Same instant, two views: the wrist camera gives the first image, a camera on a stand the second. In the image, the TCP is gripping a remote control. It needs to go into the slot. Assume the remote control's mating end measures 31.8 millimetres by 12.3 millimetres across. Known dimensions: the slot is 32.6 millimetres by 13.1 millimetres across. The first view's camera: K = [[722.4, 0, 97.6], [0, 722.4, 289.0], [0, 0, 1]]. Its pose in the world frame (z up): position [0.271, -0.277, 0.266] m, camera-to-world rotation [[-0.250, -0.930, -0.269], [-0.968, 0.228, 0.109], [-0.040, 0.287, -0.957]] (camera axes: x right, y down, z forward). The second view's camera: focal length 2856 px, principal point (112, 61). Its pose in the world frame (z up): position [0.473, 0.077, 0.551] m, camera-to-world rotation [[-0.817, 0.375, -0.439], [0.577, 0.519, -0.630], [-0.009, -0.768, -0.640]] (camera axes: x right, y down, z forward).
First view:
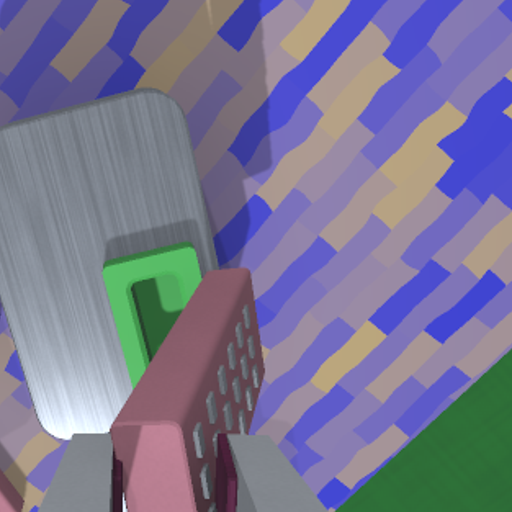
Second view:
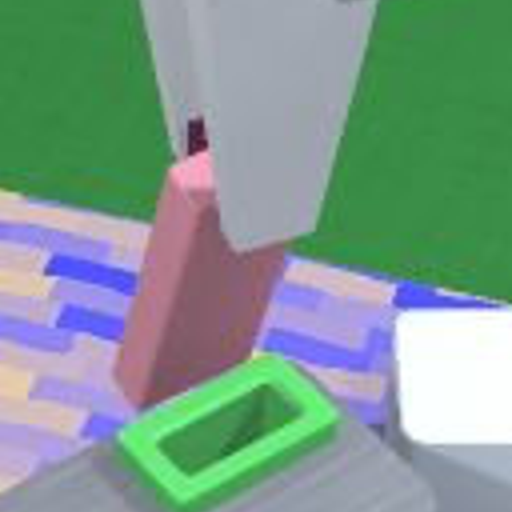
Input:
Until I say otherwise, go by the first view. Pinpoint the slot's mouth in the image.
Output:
(166, 333)
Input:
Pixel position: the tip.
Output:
(235, 324)
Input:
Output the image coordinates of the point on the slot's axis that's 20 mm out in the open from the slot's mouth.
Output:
(170, 361)
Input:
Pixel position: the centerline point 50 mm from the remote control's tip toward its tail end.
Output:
(200, 409)
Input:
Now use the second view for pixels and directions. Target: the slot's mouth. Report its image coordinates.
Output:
(228, 424)
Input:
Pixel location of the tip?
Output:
(181, 366)
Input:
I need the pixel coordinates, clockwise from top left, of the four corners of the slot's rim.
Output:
(152, 438), (268, 376), (303, 410), (187, 474)
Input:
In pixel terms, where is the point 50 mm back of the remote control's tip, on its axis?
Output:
(217, 250)
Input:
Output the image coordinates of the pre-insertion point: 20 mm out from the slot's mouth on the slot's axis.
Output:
(229, 362)
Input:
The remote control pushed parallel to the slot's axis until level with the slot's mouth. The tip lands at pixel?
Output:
(181, 373)
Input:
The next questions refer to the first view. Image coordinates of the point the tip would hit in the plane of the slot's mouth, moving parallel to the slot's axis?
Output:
(234, 321)
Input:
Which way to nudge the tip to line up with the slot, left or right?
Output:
left
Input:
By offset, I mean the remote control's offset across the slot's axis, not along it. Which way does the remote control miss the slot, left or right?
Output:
right
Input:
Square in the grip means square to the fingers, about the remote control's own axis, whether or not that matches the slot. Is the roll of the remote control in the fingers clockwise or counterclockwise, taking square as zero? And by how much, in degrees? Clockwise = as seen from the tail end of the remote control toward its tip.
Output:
counterclockwise, 11.1°
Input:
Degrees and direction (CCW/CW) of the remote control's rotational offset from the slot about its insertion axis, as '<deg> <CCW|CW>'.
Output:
3.1 CW
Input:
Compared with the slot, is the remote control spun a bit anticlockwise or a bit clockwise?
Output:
clockwise
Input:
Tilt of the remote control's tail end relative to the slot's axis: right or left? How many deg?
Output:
left, 16.4°
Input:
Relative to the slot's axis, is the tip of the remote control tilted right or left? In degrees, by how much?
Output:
right, 16.4°
